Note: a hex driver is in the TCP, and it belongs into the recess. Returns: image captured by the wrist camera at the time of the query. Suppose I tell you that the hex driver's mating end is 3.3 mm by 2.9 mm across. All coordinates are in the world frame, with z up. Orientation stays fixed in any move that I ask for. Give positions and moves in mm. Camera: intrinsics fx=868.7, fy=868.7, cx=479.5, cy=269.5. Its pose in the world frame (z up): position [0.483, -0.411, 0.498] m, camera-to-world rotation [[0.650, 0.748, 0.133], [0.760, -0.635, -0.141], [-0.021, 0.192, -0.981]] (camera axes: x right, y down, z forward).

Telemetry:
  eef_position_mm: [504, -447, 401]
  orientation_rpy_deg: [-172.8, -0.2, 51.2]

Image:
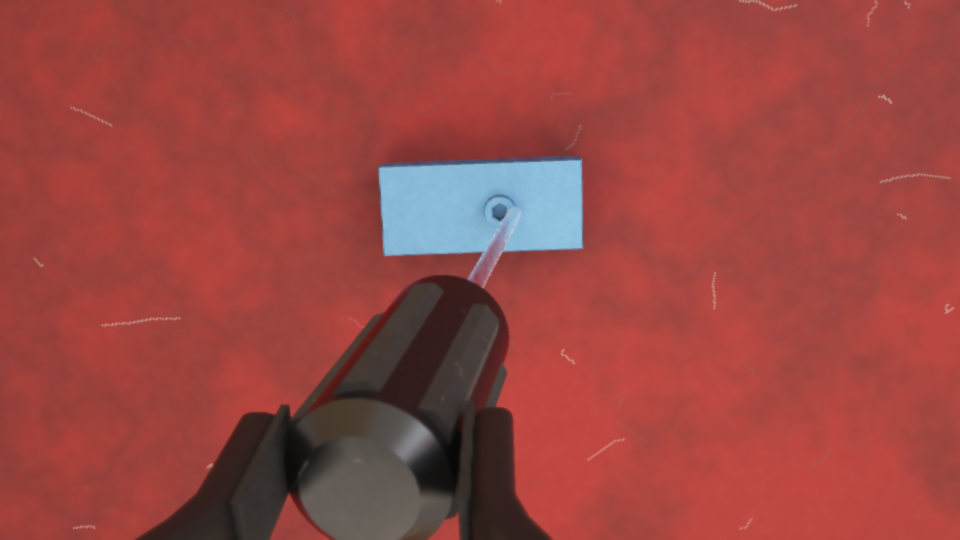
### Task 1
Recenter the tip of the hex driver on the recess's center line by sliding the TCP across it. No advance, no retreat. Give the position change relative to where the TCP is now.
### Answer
[-2, -3, 0]

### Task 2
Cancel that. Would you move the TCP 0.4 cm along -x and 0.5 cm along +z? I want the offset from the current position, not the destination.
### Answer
[-4, 0, 5]

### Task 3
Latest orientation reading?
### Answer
[-172.8, -0.2, 51.2]
